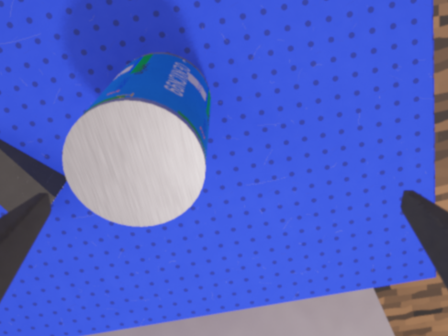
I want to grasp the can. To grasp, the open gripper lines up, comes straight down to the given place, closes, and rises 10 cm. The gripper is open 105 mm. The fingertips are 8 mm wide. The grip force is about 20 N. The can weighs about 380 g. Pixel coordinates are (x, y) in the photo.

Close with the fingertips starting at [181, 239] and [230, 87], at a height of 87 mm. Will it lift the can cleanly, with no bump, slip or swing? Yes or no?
No
